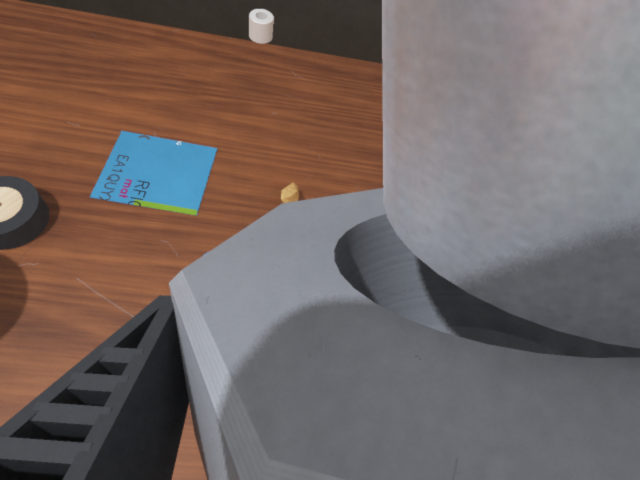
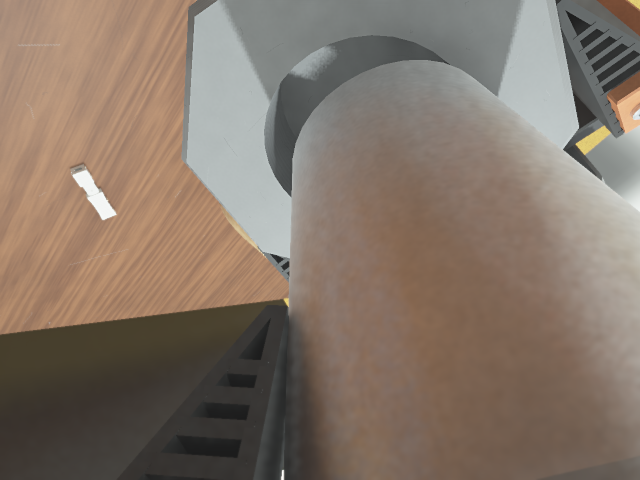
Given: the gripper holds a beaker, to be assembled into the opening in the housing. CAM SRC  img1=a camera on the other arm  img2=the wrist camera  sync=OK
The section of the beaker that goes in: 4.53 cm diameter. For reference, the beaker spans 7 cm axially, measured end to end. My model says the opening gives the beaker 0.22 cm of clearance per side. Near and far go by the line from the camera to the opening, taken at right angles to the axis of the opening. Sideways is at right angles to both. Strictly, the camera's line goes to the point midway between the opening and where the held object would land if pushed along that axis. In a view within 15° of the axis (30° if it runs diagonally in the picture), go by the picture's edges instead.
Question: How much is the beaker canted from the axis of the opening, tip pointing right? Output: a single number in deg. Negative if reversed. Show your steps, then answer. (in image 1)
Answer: Tip at [556, 214]
20 mm back along its center line: [625, 50]
If it were straight, that would be at [587, 47]
The difference has a component of 36.3 px right
At about 10.94 px/mm, that's 36.3 / 10.94 = 3.3 mm
Its tail end leans asin(3.3 / 20) = 9° that way, so its tip points left
Final answer: -9

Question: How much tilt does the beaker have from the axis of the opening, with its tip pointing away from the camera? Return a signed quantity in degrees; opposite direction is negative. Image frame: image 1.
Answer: 11

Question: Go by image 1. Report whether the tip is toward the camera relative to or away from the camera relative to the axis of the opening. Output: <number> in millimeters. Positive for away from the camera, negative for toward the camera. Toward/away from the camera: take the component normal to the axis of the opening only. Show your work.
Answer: Image 1: tip at [556, 214], opening at [504, 252]
Image 2: tip at [393, 159], opening at [367, 146]
Let g be the gap along the axis, d the offset away from image 1's camera, and s the offset to the right in image 1
s ≈ 5.6 mm
In image 1 it looks 5.8 mm out along the axis: 0.93 g + 0.36 d - 0.02 s = 5.8
In image 2 it looks 2.9 mm out along the axis: 0.49 g - 0.84 d - 0.23 s = 2.9
Solving: g = 6.8 mm, d = -1.0 mm
Final answer: -1.0

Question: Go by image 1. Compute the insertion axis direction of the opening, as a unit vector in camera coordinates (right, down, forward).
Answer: [0.03, 0.94, 0.35]

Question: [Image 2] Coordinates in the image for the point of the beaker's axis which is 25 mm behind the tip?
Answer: [428, 243]

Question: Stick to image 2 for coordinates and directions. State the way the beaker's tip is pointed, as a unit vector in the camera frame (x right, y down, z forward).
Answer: [-0.15, -0.75, 0.65]

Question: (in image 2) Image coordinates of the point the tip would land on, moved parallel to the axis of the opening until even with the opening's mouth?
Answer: [391, 144]

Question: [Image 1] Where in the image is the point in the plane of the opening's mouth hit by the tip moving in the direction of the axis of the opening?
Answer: [548, 261]

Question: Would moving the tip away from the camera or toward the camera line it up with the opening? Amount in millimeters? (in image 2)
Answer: 0.1 mm away

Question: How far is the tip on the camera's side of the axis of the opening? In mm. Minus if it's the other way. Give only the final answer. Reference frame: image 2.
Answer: 0.1
